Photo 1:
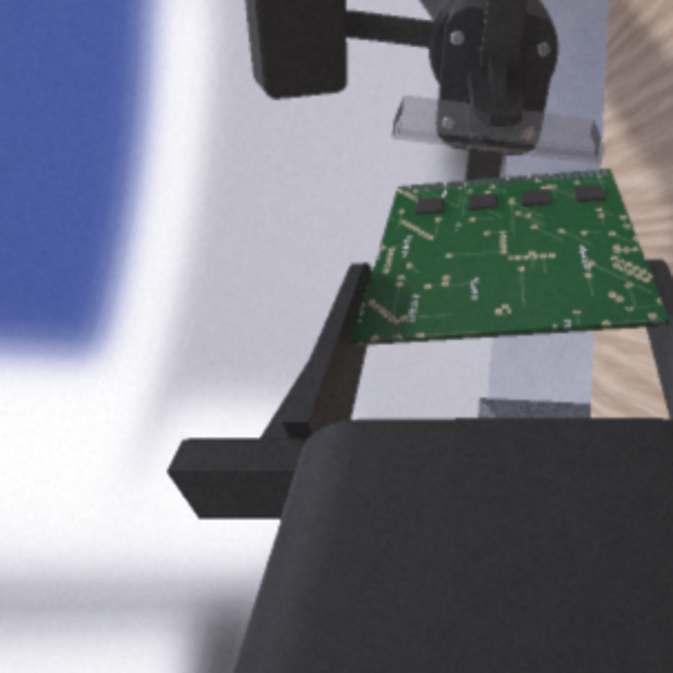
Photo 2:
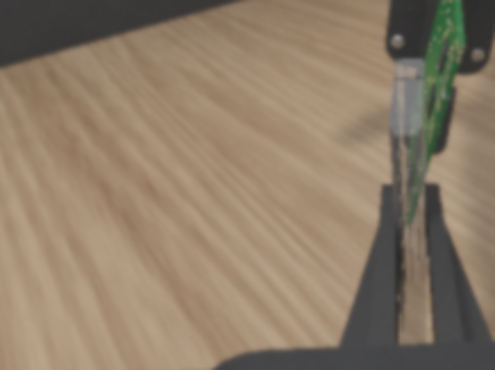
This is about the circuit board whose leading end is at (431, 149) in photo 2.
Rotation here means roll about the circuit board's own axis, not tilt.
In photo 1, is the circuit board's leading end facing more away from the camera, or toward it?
away

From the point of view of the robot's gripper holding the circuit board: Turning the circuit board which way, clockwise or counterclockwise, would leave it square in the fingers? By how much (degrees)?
clockwise, 4 degrees

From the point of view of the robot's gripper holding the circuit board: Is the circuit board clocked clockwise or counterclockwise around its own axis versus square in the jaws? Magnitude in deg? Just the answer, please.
counterclockwise, 4 degrees

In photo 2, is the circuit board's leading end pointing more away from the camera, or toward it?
toward
